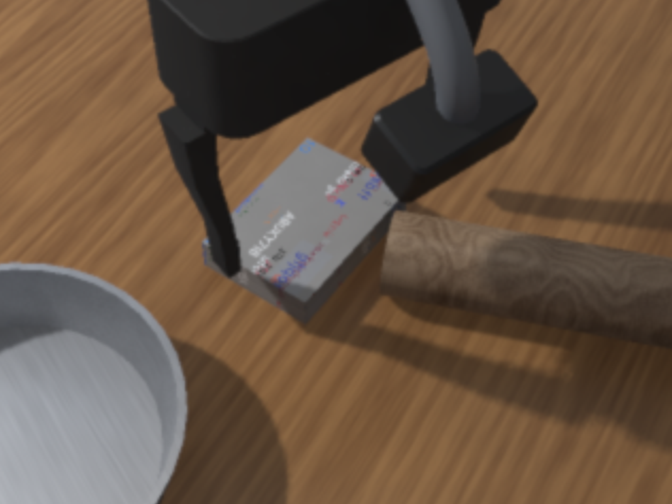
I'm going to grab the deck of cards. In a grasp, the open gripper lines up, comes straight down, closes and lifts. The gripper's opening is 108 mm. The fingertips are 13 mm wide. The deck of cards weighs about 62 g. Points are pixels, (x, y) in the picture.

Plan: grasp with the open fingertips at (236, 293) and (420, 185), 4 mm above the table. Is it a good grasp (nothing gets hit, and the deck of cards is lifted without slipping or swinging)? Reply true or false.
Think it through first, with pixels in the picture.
Way in: clear.
The fingers overlap it by 12 mm from their tips.
Width at the pads: 88 mm
Once gripped, the pads press on it about 10° from head-on.
Weight: about 62 g
Center of mass: (306, 226), 10 mm horizontally from the middle of where it's gripped
The pads can hold that.
Answer: true
